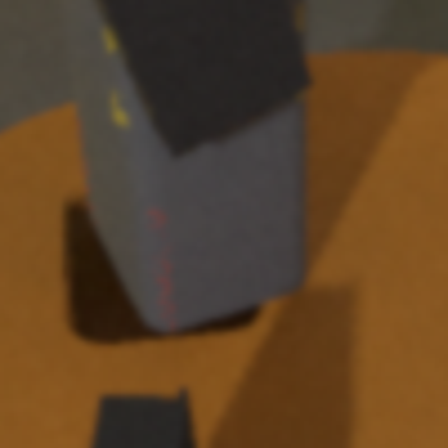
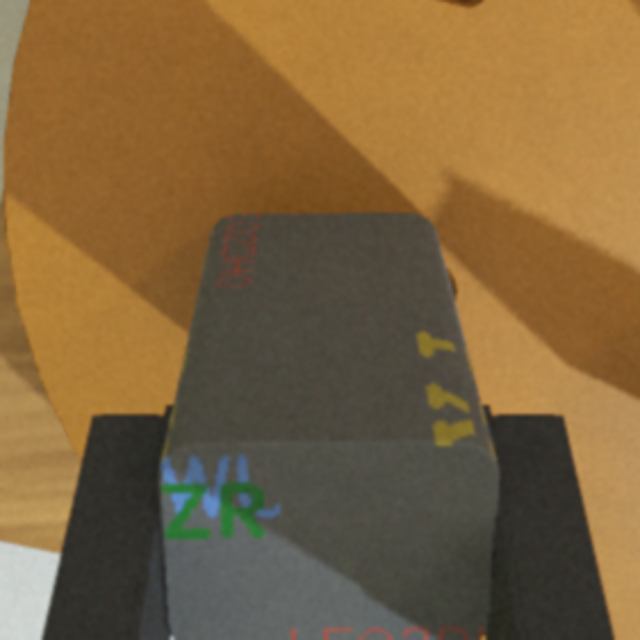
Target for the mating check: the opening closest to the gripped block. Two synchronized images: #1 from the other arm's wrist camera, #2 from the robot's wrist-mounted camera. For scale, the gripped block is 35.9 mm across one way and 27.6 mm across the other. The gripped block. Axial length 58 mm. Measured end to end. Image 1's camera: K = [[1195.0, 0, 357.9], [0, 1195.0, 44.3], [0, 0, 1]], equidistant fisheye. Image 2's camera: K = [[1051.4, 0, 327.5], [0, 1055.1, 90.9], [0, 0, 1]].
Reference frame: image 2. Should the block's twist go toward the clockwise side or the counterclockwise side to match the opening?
clockwise

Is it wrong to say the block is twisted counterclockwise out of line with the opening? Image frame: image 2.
No

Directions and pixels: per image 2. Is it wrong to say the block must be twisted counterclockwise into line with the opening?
Yes

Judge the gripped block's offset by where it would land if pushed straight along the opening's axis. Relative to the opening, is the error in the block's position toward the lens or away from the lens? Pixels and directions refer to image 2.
Toward the lens

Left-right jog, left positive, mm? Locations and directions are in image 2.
0.7 mm

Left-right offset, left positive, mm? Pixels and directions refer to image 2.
-0.7 mm
